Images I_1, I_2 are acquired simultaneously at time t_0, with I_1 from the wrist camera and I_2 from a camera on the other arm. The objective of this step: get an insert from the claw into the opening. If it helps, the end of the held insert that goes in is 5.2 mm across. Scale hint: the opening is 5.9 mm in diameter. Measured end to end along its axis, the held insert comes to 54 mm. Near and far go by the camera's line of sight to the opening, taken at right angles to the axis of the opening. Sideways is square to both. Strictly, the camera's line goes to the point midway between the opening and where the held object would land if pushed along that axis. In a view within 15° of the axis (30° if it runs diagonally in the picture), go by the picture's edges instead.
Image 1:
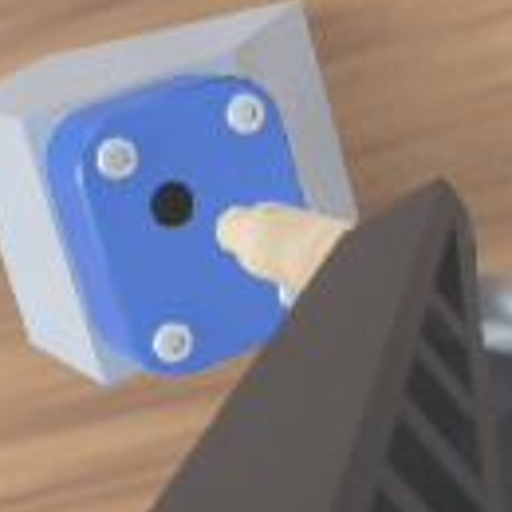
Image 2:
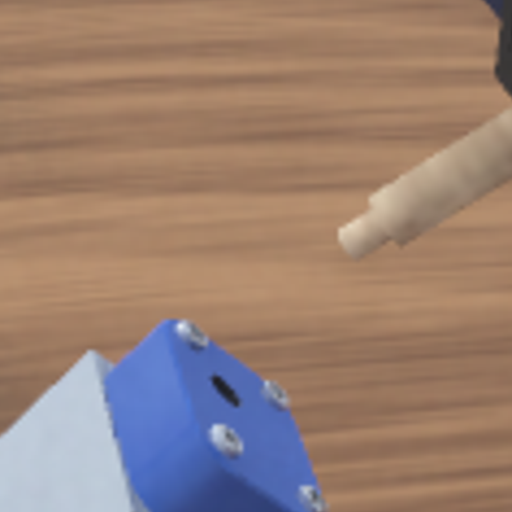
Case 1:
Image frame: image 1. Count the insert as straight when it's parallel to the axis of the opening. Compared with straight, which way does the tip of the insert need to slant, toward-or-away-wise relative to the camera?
Away from the camera
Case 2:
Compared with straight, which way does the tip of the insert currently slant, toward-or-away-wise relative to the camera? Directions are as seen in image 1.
Toward the camera
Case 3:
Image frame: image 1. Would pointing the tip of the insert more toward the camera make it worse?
Yes
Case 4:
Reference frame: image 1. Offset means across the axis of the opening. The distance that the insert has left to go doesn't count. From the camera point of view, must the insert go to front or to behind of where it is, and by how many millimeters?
To behind, 3.9 mm
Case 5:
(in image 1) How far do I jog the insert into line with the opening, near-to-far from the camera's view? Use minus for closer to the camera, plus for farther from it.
+3.9 mm
